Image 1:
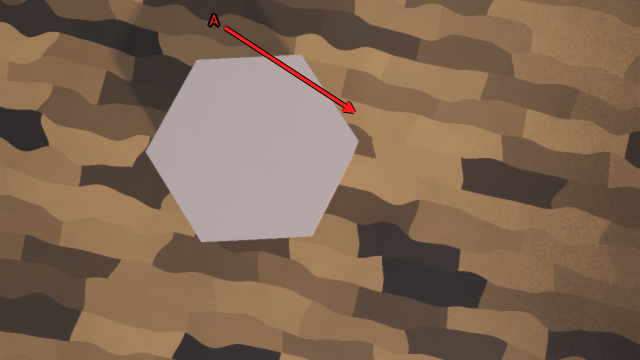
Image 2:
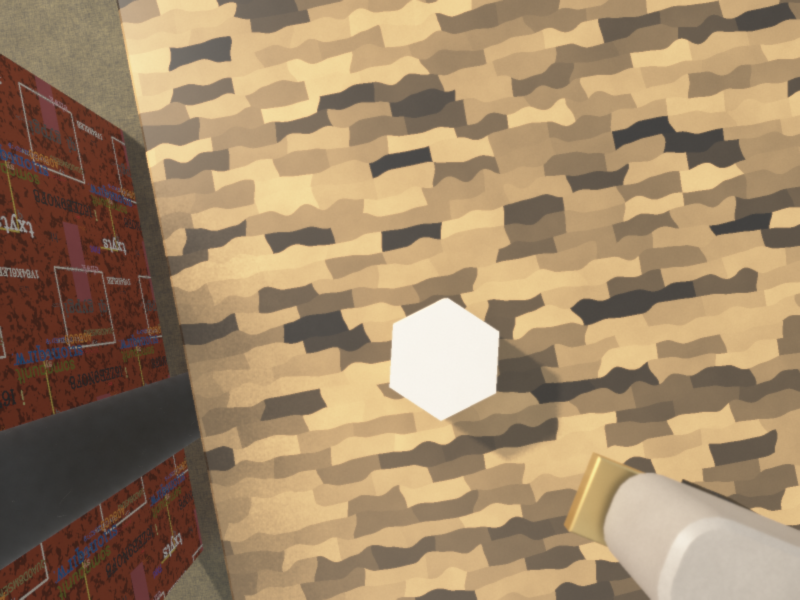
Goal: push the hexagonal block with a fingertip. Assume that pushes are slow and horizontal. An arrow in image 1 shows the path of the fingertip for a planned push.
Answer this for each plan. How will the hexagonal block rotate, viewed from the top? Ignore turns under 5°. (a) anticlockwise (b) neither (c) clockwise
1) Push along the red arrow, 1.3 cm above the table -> c
